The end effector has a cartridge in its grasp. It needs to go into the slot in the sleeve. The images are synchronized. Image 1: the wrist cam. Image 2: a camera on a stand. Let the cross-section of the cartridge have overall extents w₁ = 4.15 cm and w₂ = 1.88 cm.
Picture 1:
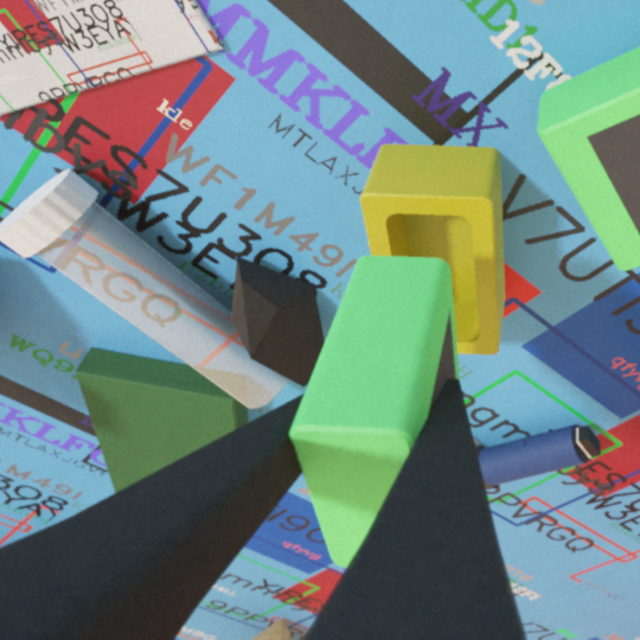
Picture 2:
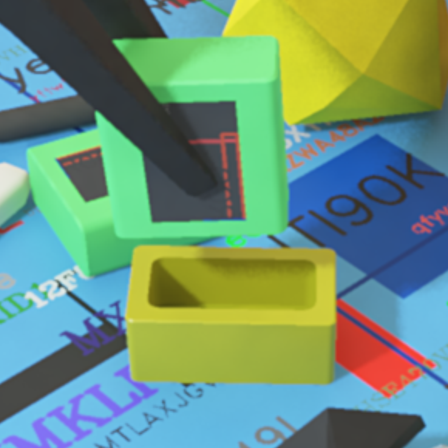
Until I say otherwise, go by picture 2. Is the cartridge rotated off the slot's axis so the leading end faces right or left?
right
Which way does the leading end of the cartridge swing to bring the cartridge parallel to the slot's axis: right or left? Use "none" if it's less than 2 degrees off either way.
left
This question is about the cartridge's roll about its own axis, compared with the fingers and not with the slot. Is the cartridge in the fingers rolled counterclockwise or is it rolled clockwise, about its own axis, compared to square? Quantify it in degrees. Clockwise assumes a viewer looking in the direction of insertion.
0 degrees
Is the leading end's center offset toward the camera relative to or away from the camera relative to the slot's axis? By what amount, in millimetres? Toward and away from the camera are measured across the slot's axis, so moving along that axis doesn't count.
0.4 mm toward
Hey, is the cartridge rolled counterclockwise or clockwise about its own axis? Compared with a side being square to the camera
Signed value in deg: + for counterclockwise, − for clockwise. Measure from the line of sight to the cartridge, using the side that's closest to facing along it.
-7
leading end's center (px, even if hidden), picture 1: (413, 331)
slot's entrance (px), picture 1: (435, 283)
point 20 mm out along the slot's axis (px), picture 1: (422, 343)
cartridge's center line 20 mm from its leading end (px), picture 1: (394, 402)
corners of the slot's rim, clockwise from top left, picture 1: (383, 212), (471, 216), (480, 343), (406, 340)
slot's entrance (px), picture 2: (232, 283)
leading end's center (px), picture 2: (203, 214)
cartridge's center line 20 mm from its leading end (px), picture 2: (195, 145)
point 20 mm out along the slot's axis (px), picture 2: (231, 220)
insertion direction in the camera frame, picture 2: [-0.02, 0.69, 0.72]
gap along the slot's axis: 22.6 mm
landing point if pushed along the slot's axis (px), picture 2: (206, 285)
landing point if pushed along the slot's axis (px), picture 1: (429, 262)
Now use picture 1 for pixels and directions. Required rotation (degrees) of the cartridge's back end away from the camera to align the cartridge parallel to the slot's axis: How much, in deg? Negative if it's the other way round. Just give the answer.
3
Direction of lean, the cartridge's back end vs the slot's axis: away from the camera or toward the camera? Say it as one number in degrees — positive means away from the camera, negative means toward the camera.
-3
